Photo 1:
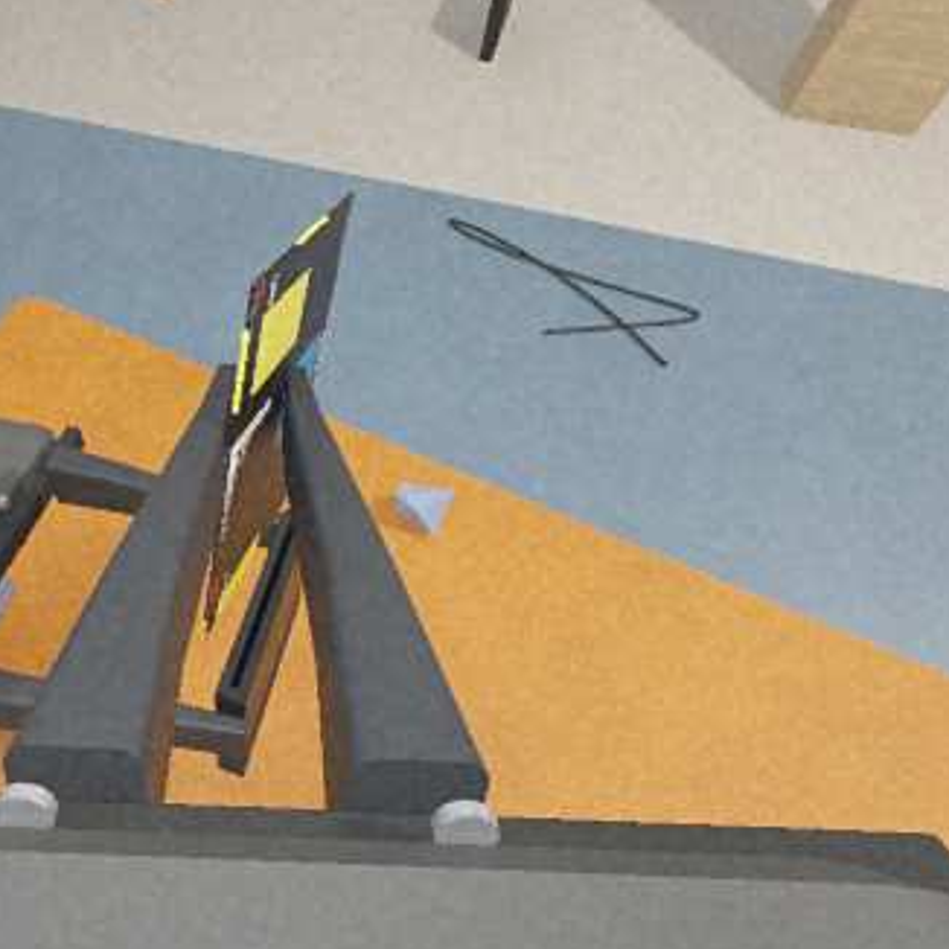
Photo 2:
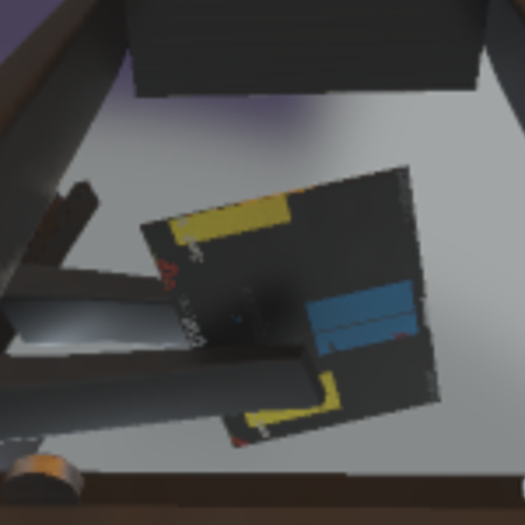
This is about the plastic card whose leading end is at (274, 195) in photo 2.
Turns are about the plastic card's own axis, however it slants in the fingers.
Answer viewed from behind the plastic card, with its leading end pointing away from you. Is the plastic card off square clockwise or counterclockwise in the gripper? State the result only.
Clockwise
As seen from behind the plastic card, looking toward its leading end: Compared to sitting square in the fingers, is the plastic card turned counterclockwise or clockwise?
Clockwise
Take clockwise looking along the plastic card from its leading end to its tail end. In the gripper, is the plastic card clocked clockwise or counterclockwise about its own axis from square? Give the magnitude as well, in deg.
21 degrees counterclockwise
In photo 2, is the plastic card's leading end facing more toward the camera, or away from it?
Toward
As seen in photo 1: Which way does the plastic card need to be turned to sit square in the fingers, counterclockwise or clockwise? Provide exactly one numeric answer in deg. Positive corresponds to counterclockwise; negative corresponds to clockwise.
21
